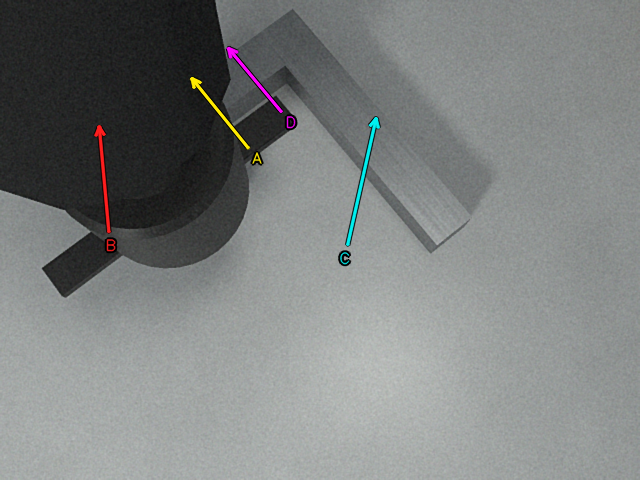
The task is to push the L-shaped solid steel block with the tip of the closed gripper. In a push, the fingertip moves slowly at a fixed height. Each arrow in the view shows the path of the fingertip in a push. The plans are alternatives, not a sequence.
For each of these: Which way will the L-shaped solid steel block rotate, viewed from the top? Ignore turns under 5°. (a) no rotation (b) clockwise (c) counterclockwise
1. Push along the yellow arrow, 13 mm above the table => b
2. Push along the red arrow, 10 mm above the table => b
